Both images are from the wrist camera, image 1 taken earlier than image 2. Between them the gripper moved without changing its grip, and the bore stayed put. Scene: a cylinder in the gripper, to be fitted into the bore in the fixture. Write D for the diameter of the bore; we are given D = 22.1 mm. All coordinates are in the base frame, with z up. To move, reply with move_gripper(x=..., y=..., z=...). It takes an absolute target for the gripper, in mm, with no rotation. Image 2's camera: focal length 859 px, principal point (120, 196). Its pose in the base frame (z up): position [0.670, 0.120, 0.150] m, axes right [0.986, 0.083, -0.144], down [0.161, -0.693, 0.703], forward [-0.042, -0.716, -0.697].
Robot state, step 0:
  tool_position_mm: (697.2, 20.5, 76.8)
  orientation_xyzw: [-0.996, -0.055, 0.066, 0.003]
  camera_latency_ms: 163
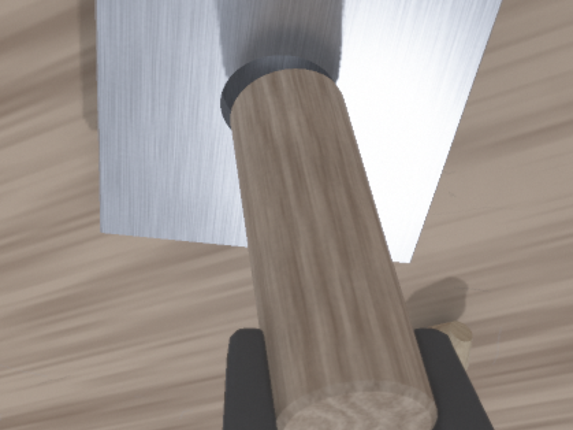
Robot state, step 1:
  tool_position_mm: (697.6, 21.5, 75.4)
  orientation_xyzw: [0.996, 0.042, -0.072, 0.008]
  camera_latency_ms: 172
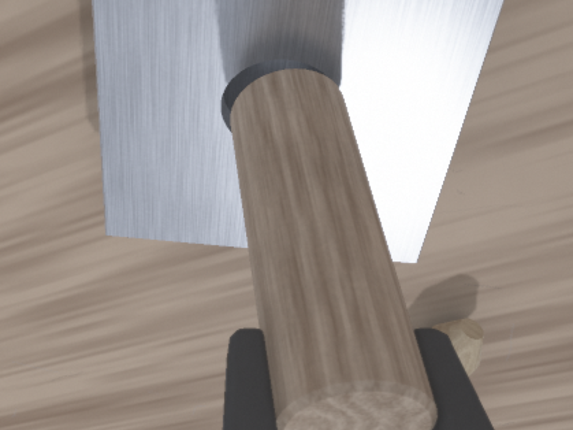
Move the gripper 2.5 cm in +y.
move_gripper(x=697.6, y=46.5, z=75.4)
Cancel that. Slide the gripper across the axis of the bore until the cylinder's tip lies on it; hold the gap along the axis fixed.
move_gripper(x=696.9, y=18.5, z=75.4)
